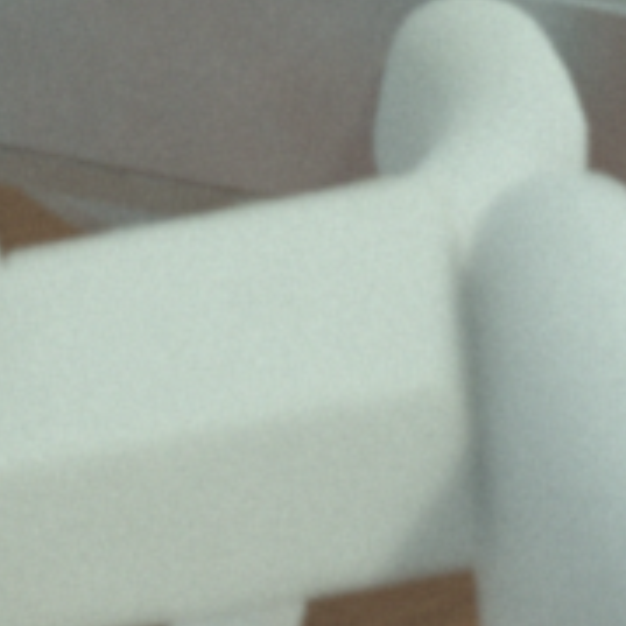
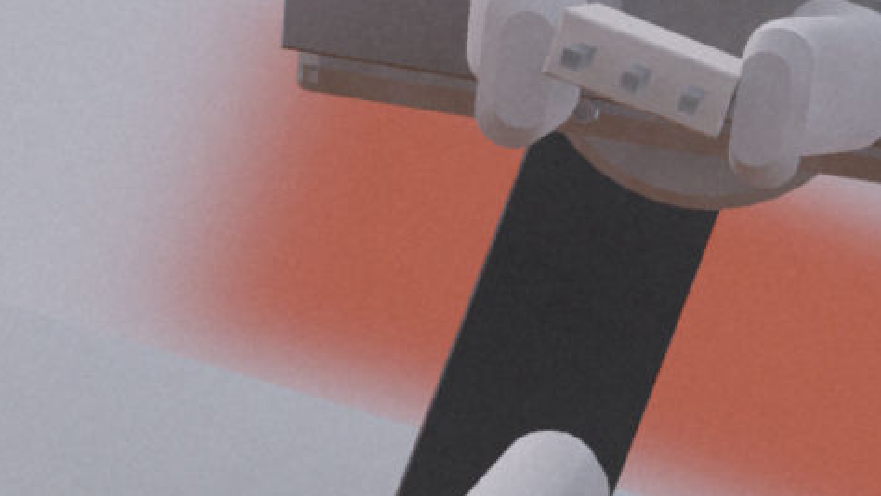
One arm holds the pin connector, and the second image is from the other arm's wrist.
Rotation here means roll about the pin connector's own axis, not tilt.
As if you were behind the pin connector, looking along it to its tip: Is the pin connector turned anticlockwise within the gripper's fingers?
yes
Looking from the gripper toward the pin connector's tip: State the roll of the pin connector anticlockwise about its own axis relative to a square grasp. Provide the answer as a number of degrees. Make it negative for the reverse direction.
12
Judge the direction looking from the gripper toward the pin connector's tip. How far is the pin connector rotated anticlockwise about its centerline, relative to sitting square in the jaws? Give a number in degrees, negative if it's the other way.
12
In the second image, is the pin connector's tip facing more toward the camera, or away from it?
toward
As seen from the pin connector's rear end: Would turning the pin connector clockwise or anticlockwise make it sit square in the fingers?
clockwise
